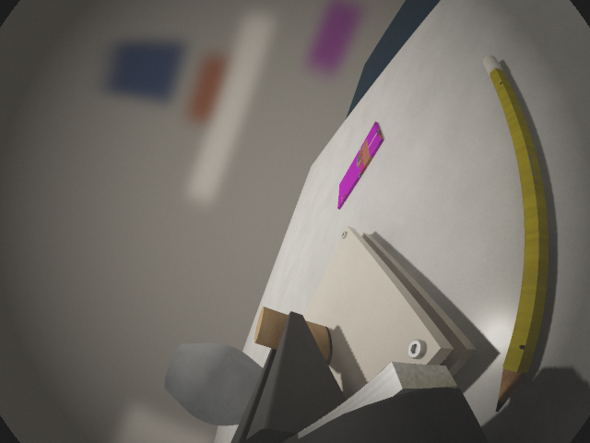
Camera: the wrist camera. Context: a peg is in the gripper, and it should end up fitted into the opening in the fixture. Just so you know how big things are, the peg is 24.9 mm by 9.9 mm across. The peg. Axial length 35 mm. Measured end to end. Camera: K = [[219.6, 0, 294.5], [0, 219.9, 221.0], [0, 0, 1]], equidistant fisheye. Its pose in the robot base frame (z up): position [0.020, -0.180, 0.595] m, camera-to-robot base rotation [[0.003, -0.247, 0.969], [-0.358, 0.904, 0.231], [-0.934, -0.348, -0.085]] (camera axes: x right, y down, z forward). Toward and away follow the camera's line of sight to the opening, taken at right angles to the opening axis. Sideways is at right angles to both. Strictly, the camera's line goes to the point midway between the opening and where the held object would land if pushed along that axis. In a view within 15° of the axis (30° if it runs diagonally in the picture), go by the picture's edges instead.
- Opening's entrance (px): (325, 345)
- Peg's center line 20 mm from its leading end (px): (288, 332)
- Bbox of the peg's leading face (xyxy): [319, 325, 329, 361]
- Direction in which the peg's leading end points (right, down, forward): [0.91, 0.39, 0.12]
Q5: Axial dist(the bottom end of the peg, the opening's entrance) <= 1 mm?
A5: Yes
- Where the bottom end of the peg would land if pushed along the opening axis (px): (324, 343)
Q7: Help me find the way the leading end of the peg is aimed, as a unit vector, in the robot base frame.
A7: [0.02, 0.05, -1.00]
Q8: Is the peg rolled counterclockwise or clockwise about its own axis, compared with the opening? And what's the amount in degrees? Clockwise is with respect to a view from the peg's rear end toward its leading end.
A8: 2° clockwise
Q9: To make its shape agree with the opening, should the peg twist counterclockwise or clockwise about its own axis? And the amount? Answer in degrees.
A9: 2° counterclockwise
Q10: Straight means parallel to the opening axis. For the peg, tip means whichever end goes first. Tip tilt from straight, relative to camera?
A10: 3° away from the camera.
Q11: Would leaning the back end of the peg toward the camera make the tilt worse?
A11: Yes
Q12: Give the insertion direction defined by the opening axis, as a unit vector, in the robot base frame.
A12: [0.00, 0.00, -1.00]
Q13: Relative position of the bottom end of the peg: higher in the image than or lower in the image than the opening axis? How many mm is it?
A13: 1.1 mm higher
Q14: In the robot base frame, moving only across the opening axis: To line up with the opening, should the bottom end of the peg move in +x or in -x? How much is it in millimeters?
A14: 2.2 mm -x
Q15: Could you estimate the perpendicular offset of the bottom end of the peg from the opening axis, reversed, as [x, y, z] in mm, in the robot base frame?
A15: [-2.2, -0.5, 0.0]
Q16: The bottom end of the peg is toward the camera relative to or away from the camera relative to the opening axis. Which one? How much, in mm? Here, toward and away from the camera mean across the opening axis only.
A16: 1.9 mm away
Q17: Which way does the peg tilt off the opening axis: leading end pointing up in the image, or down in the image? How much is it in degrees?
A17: 1° down
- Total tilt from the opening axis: 3°
